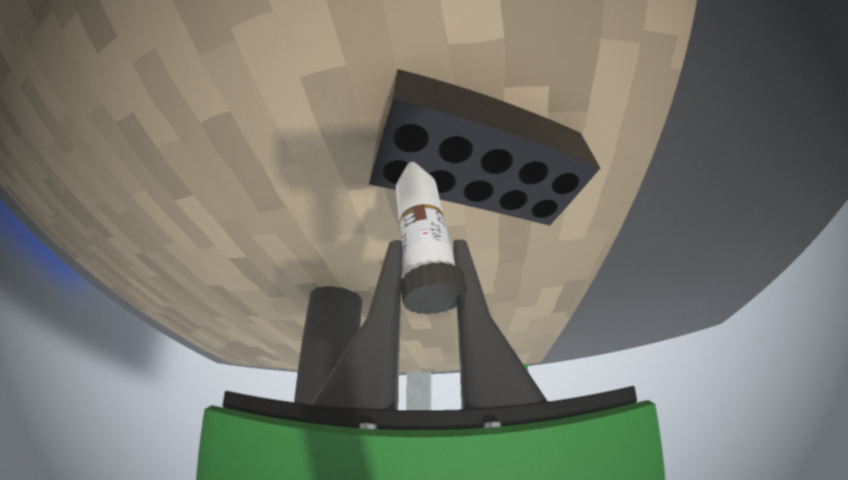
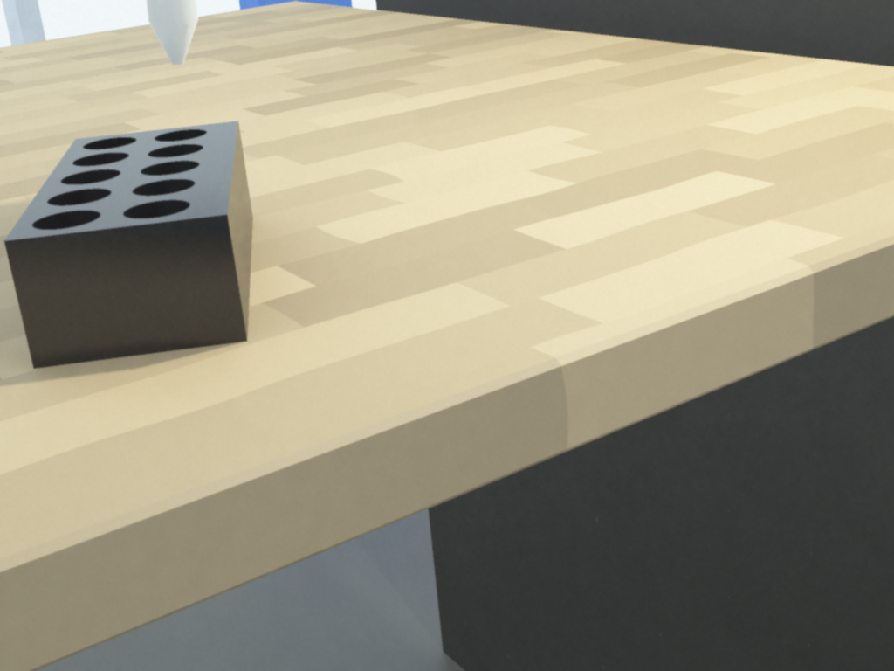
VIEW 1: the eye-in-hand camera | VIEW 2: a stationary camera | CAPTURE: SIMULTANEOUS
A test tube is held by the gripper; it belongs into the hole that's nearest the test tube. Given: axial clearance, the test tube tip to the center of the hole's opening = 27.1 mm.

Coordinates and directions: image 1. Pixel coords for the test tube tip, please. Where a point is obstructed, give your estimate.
(412, 165)
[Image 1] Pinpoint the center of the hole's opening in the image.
(410, 138)
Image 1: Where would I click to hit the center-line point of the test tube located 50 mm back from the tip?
(426, 246)
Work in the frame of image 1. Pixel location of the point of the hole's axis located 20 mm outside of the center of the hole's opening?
(409, 161)
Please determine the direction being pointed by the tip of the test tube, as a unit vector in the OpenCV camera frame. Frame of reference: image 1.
[-0.14, -0.77, 0.62]
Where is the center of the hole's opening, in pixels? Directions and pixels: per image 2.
(180, 135)
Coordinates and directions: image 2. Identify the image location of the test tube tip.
(177, 63)
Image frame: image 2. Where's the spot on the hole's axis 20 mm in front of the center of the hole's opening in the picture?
(171, 82)
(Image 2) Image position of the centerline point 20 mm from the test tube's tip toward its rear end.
(172, 9)
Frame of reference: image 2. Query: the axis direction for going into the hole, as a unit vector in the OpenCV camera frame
[0.08, 0.93, 0.37]
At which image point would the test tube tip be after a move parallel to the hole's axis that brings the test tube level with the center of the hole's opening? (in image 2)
(189, 134)
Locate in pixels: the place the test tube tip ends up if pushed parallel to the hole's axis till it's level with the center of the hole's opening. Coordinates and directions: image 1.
(413, 134)
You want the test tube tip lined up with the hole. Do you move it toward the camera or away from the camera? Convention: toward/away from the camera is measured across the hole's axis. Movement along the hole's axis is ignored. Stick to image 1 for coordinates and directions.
away
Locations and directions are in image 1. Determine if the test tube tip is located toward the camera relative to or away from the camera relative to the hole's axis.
toward
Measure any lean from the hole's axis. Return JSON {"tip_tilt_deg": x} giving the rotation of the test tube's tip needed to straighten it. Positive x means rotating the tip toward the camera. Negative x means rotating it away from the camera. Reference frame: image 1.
{"tip_tilt_deg": 2.5}
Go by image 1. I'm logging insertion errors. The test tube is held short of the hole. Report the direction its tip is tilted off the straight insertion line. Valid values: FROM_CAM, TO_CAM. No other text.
FROM_CAM
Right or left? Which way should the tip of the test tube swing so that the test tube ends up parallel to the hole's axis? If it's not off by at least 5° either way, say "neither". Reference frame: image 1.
right
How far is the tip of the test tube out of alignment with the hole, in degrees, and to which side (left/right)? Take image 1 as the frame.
7.4 degrees, left
